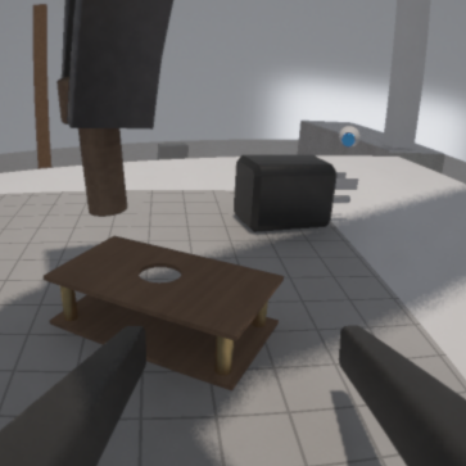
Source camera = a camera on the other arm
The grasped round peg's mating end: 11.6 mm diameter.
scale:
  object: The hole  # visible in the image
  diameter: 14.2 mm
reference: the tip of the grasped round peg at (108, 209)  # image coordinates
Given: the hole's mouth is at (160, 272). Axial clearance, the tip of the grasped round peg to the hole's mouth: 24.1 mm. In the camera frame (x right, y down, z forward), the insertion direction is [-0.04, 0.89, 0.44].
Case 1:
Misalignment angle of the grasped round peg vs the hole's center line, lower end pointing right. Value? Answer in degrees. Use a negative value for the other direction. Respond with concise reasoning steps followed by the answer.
Lower end at (108, 209)
20 mm back along its center line: (100, 142)
If it were straight, that would be at (106, 141)
The difference has a component of 5.5 px left
At about 3.57 px/mm, that's 5.5 / 3.57 = 1.5 mm
Its tail end leans asin(1.5 / 20) = 4° that way, so its lower end points right
So: 4

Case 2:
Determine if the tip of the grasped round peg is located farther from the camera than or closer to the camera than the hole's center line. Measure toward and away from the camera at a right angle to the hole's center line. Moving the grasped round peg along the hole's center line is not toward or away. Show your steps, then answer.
Lower end at (108, 209), hole at (160, 272)
Gap along the axis ≈ 24.1 mm
Pushed straight in, it lands at (112, 282)
Its miss has a component of 8.0 px closer to the camera
Scale that way ≈ 1.44 px/mm
Offset = 8.0 / 1.44 = 5.6 mm
So: Closer
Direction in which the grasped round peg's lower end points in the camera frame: [0.03, 0.88, 0.48]
